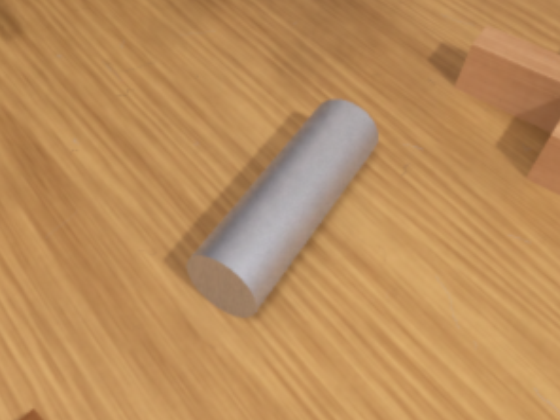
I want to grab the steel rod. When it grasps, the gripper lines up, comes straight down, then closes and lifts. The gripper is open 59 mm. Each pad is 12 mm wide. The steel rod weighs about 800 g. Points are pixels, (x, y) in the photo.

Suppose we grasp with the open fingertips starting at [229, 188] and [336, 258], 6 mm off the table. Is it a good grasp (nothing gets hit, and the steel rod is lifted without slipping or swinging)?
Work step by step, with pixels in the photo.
Way in: clear.
The fingers overlap it by 28 mm from their tips.
Width at the pads: 34 mm
Once gripped, the pads press on it head-on.
Weight: about 800 g
Center of mass: [289, 199], 6 mm horizontally from the middle of where it's gripped
The pads can hold that.
Answer: Yes
